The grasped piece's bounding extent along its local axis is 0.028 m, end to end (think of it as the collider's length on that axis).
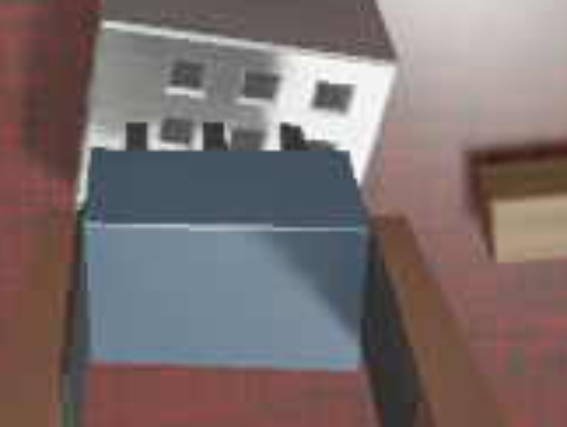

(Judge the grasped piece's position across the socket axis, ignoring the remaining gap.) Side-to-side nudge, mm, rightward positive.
7.2 mm
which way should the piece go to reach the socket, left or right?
right
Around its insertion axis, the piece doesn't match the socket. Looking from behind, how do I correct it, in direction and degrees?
Clockwise by 10°
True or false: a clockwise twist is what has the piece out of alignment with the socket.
False
